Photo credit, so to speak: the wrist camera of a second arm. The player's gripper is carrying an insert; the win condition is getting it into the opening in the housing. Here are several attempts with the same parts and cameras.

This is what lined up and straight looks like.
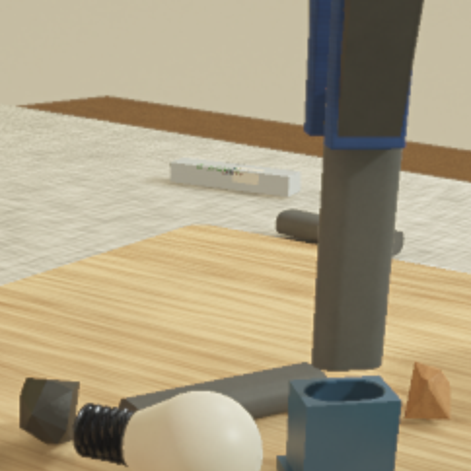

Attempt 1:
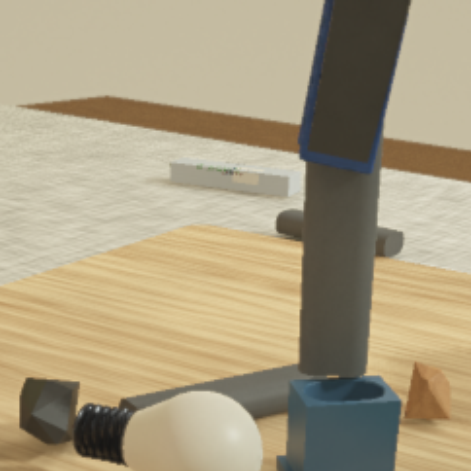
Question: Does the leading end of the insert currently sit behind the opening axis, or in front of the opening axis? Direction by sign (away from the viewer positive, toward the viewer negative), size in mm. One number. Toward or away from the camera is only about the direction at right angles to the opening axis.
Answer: 10.0
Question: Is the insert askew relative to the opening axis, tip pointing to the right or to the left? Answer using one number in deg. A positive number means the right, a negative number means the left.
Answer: 1
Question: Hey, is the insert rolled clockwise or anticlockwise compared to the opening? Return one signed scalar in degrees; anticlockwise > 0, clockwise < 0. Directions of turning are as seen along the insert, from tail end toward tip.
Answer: -14

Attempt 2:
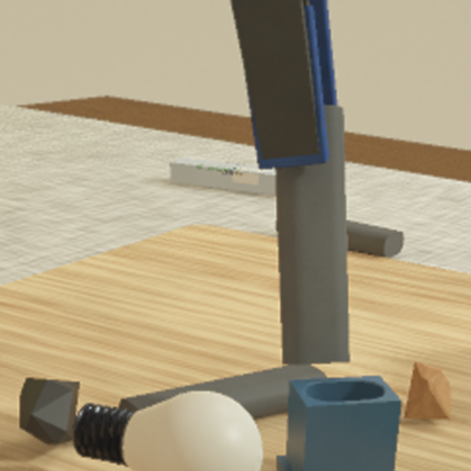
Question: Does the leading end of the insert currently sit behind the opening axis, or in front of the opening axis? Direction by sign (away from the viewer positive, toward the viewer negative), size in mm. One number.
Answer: 11.8
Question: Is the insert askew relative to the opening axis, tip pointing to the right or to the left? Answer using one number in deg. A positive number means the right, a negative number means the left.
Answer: 6
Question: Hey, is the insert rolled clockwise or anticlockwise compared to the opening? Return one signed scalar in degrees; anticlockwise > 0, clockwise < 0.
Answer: 0

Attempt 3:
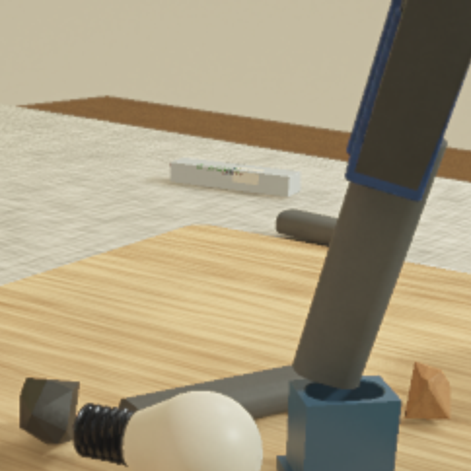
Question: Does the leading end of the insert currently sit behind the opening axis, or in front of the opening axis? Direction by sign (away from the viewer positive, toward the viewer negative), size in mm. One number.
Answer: 4.0
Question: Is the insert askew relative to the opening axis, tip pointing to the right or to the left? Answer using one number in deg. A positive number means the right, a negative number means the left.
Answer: -14
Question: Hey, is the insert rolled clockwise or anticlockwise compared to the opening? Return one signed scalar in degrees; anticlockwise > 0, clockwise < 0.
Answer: -17

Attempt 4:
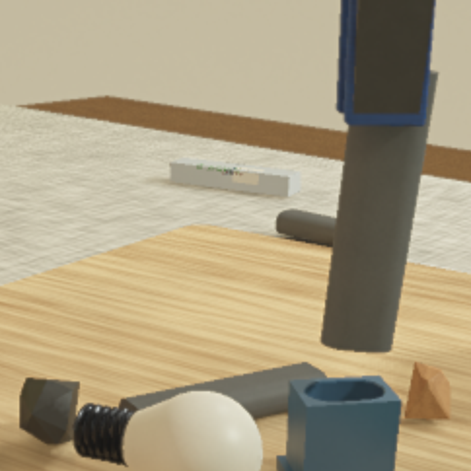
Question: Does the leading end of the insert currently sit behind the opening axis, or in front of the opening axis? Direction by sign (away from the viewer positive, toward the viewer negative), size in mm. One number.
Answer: 1.2
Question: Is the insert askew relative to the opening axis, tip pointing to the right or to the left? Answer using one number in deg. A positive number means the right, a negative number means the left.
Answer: -4
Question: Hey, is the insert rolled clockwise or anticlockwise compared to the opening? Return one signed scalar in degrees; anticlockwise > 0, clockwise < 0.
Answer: -11
